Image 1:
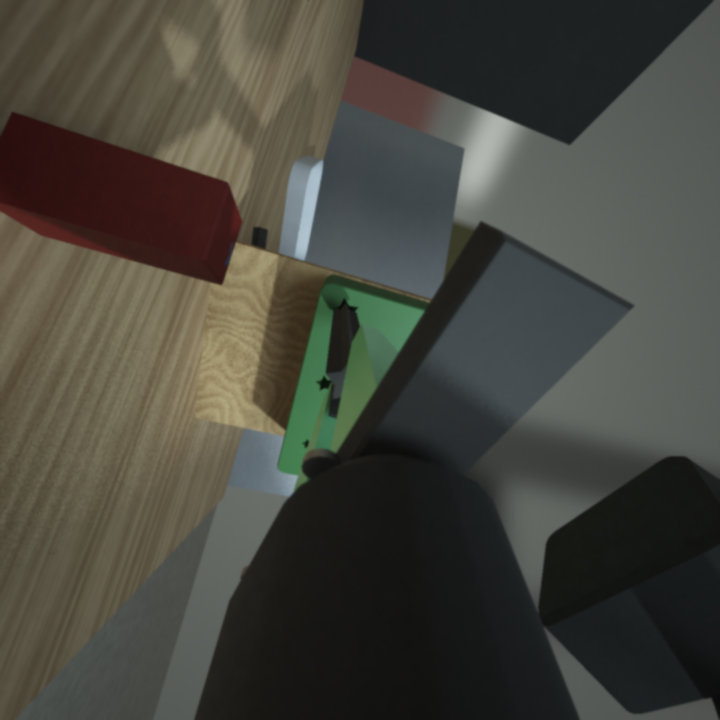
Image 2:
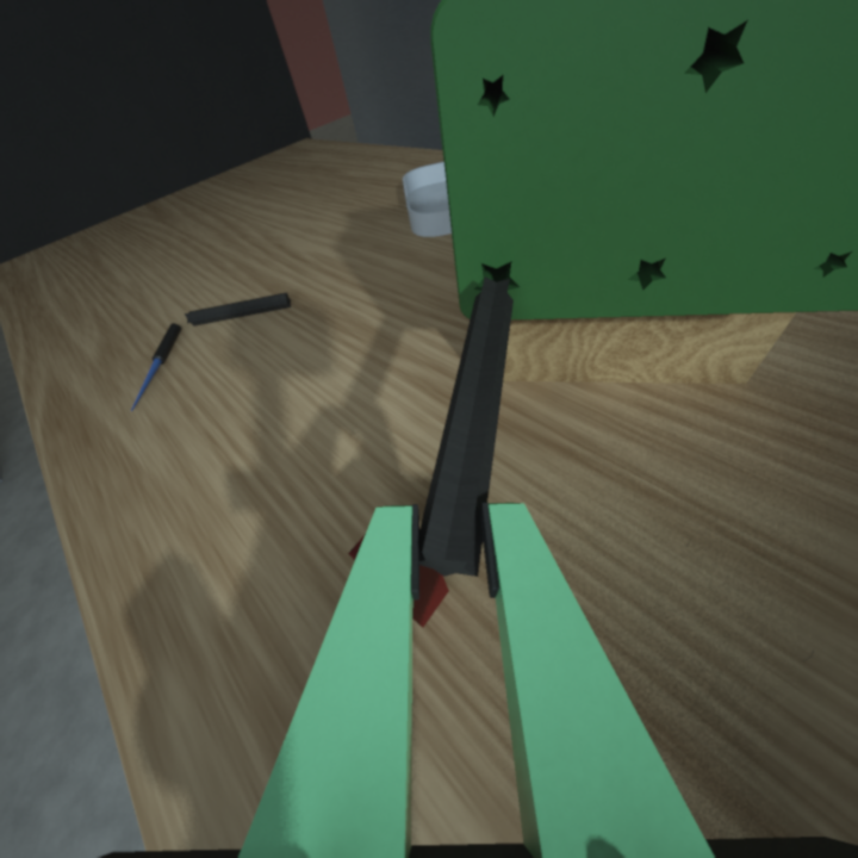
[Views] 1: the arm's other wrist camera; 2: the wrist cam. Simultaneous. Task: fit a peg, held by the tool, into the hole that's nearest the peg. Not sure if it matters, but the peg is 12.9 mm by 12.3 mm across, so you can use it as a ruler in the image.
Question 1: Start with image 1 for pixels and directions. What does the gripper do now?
Roll the peg 8° anticlockwise, as seen from its rear end. Then push it straight in.
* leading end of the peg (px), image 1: (344, 315)
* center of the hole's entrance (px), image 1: (344, 312)
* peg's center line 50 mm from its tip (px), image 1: (346, 340)
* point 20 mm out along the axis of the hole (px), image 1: (345, 321)
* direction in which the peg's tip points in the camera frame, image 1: [-0.06, -0.34, 0.94]
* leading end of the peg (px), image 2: (495, 292)
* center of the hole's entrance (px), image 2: (496, 281)
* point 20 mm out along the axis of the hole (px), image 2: (492, 315)
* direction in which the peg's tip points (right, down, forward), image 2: [0.21, -0.78, 0.59]
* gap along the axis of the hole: 7.0 mm
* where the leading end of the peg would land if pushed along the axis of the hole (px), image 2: (496, 281)
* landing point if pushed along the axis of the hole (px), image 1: (344, 312)

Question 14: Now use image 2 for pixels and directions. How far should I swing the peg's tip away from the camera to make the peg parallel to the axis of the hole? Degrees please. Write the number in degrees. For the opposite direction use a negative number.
0

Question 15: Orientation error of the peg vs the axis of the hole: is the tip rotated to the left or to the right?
right

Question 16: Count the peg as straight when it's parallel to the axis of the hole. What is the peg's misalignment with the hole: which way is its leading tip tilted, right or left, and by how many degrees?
Right, 2 degrees
